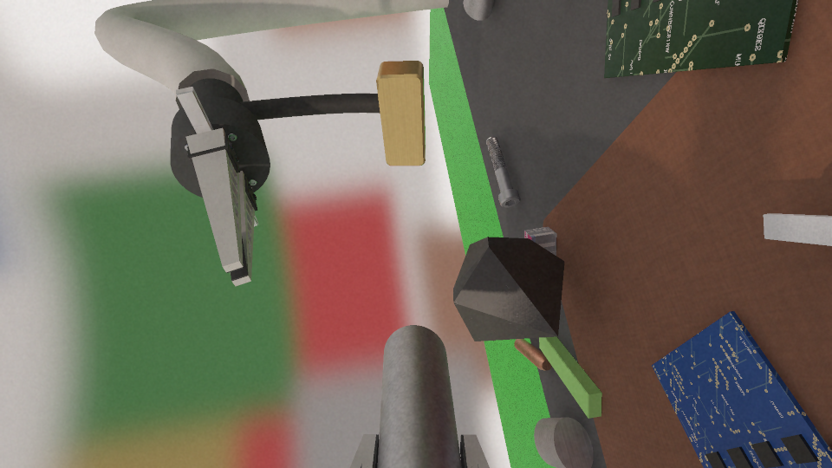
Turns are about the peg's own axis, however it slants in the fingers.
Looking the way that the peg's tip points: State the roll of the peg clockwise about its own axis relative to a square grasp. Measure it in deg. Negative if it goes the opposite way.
-6
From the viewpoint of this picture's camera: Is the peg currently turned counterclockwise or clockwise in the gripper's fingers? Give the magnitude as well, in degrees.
counterclockwise, 6°
